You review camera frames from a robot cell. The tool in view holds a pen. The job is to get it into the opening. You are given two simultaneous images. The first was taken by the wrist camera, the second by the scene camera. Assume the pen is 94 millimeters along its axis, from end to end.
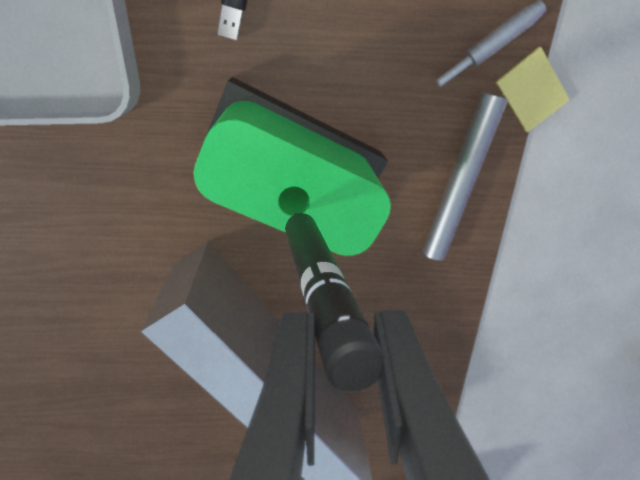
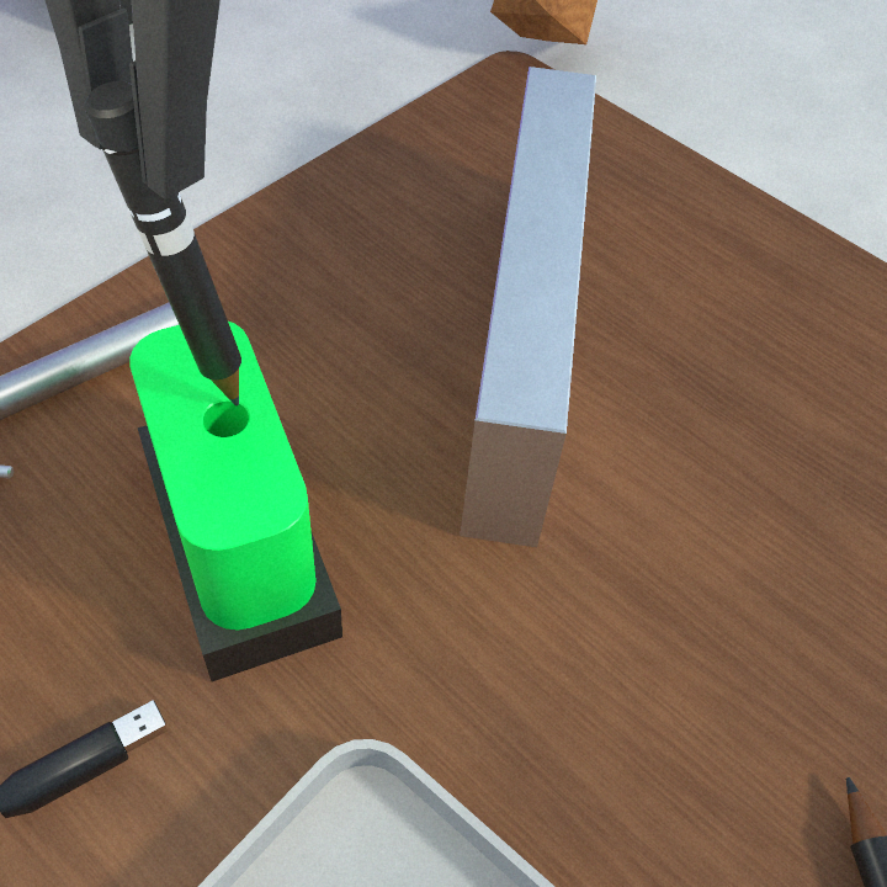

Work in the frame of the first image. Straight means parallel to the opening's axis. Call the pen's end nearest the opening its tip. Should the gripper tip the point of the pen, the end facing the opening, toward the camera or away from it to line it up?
Toward the camera
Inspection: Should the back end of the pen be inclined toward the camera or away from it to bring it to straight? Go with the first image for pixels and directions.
The back end should be inclined 5° away from the camera.
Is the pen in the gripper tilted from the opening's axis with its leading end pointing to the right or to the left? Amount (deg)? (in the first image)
Left, 6 degrees
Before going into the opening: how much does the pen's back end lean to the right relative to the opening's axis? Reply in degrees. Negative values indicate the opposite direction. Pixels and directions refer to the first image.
+6
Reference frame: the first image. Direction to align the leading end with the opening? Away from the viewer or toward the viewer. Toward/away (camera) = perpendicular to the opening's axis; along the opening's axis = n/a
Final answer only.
Toward
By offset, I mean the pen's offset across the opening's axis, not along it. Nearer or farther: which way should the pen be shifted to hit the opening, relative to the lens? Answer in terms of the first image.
Nearer
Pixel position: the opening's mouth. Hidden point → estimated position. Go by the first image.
x=294, y=201
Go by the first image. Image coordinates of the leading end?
x=295, y=213
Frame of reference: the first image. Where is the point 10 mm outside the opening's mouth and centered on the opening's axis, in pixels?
x=294, y=211
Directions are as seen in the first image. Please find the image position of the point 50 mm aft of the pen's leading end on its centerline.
x=316, y=267
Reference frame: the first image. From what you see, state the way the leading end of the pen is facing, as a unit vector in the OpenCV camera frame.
[-0.17, -0.35, 0.92]
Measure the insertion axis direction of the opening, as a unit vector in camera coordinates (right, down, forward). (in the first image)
[-0.07, -0.44, 0.89]
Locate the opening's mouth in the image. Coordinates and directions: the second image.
x=225, y=418
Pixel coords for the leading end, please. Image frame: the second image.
x=236, y=404
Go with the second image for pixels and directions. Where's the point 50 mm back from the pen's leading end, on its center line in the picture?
x=180, y=267
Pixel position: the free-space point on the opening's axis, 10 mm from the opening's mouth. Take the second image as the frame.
x=221, y=394
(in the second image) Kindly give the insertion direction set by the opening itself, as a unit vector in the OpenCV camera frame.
[-0.05, 0.59, 0.81]
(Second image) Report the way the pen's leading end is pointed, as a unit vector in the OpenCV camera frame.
[0.08, 0.58, 0.81]
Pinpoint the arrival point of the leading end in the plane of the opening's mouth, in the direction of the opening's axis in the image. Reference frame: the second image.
x=237, y=408
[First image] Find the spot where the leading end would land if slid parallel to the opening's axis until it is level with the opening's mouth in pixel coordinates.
x=295, y=212
